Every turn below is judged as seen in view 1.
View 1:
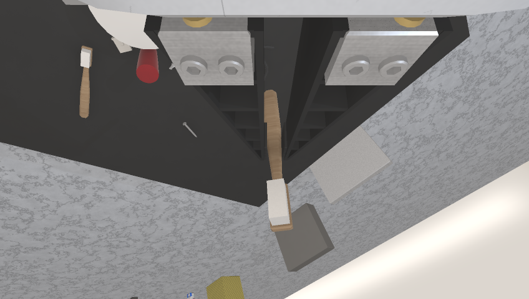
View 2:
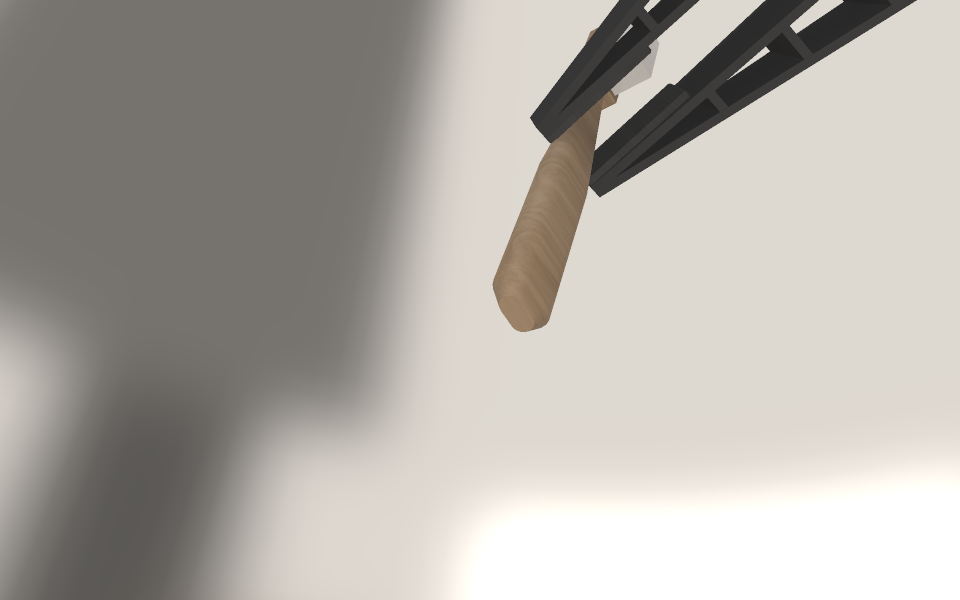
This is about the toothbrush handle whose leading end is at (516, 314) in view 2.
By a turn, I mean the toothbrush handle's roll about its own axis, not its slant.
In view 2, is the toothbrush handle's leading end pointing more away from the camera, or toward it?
Toward

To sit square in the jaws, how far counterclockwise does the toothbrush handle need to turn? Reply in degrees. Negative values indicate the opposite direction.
-11

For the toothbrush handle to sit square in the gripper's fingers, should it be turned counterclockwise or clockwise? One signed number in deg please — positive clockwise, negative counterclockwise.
11
